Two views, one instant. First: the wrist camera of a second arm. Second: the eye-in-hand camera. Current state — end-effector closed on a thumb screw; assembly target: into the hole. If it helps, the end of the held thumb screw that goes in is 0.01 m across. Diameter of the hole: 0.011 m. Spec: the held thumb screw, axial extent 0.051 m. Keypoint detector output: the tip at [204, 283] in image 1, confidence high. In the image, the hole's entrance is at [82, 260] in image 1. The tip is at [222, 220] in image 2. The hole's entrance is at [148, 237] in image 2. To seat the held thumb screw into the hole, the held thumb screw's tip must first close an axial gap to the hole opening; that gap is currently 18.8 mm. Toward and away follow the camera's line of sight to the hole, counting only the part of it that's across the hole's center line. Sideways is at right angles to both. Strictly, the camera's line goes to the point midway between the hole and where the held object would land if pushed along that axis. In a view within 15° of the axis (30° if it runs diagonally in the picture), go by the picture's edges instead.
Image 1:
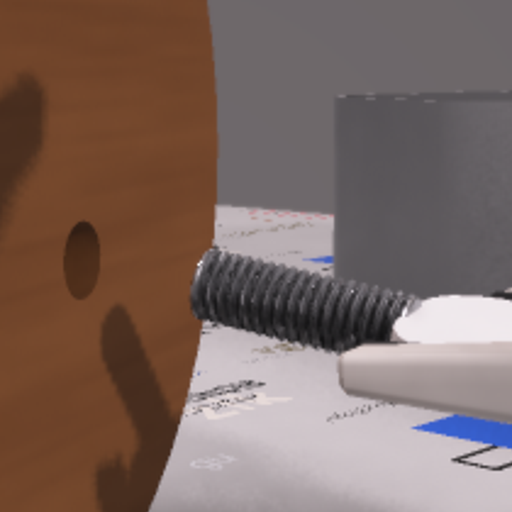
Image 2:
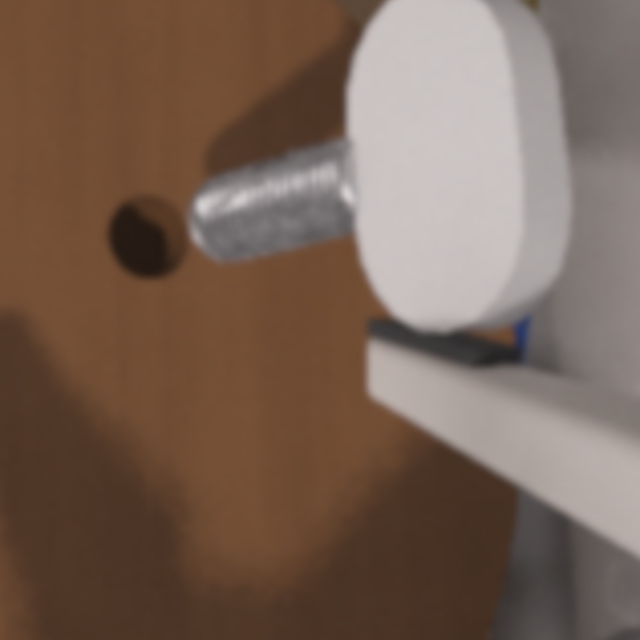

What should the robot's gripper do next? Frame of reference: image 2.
Tilt the thumb screw's tail end 4.8° toward the top of the picture and 8.9° toward the viewer, pivoting on its tip. Shift the thumb screw 1.9 mm toward the top of the picture and 1.4 mm toward the viewer. Then guide it straight in.
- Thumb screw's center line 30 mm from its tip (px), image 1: [422, 337]
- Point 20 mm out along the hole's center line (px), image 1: [216, 267]
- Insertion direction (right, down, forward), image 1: [-0.90, -0.06, 0.44]
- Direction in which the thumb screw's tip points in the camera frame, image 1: [-0.88, -0.23, 0.41]
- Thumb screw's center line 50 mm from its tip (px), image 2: [537, 132]
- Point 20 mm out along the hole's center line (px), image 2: [210, 208]
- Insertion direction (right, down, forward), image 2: [-0.39, 0.23, 0.89]
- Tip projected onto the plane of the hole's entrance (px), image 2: [164, 246]
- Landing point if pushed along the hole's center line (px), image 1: [79, 276]

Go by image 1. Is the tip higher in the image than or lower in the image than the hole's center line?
Lower

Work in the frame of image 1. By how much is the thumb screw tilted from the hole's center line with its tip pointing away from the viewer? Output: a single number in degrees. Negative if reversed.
-1.0
